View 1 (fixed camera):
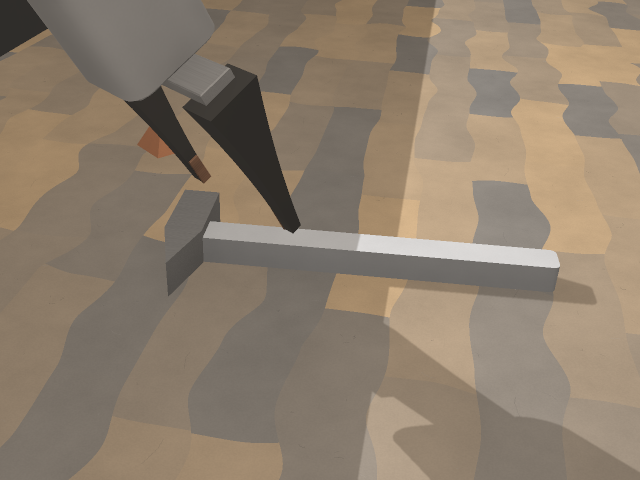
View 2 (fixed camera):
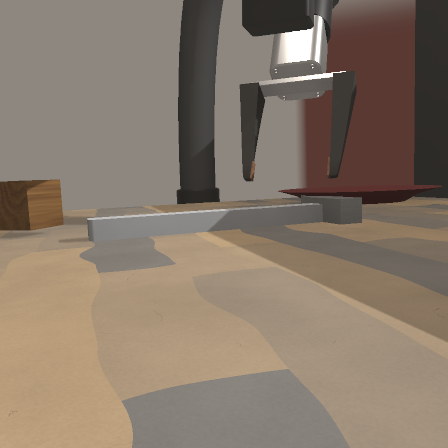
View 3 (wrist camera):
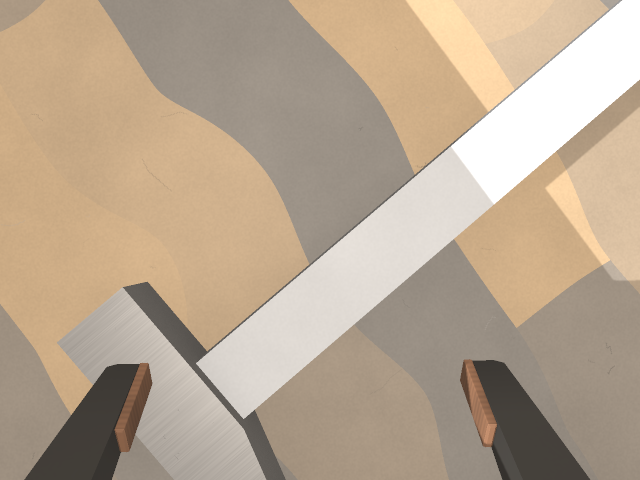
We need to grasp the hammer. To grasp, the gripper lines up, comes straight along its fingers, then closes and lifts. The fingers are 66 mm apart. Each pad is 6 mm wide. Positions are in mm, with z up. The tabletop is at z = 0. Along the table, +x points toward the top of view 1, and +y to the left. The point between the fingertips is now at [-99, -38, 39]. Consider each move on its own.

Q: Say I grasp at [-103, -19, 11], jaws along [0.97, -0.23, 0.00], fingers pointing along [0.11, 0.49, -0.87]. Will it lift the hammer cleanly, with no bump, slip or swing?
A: Yes.

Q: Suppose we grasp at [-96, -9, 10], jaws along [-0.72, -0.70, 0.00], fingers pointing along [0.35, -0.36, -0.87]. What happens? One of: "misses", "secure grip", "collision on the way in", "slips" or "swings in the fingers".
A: secure grip

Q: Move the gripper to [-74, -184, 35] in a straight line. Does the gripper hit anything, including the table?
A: No

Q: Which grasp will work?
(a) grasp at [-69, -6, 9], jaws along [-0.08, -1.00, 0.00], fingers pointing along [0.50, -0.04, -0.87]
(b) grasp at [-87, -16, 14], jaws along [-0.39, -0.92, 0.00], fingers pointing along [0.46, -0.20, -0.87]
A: (a)

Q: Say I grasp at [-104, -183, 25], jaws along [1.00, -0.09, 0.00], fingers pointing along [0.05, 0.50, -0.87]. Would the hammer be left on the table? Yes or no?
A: Yes

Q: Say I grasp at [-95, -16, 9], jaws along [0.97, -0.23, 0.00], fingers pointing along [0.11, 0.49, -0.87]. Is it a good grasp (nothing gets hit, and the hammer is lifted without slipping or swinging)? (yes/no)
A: yes

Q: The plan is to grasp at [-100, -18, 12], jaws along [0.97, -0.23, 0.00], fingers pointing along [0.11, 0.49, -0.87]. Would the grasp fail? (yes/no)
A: no

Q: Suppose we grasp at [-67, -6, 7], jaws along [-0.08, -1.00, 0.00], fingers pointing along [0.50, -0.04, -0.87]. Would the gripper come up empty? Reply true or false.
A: false

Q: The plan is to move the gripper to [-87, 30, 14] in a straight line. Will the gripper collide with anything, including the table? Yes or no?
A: Yes
